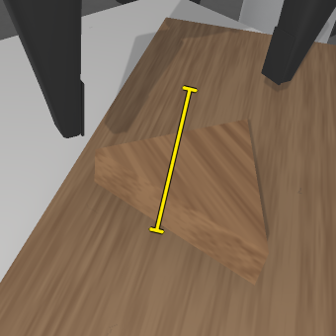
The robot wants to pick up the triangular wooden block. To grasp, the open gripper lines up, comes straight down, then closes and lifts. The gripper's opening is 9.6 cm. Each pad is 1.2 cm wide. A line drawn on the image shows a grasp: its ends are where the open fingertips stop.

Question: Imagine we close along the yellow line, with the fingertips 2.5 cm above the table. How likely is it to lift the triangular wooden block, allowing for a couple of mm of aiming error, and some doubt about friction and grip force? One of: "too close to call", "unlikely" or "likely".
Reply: unlikely
